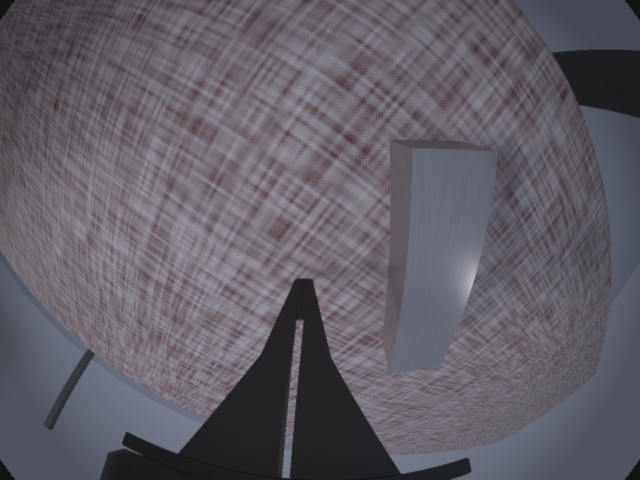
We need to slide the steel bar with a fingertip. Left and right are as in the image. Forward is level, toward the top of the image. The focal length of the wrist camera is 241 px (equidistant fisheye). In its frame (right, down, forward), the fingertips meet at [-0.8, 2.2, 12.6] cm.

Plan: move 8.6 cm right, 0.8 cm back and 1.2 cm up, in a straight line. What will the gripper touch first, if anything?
The steel bar

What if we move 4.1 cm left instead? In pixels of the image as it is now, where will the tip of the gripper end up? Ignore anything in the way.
[231, 278]

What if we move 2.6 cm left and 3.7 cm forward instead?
[245, 216]
